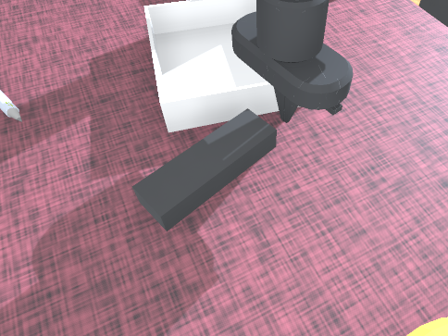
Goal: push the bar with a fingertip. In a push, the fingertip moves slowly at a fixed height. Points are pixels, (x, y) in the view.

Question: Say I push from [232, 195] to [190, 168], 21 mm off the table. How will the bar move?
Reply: It slides, and turns clockwise by about 25° (seen from above).
